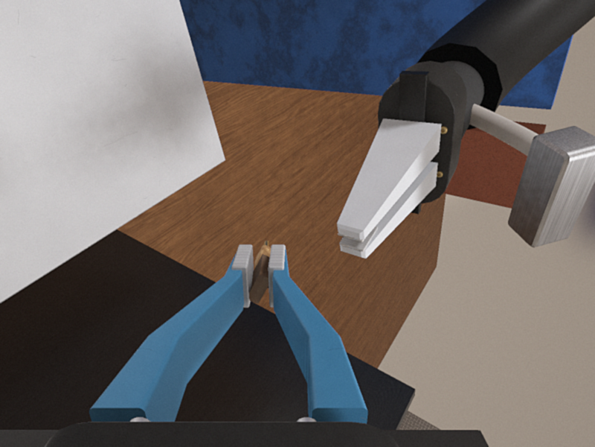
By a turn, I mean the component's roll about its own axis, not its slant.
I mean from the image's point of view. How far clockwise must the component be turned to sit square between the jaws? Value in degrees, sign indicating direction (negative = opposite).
-27
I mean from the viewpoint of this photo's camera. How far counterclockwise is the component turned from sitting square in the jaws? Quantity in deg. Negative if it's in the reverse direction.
-27
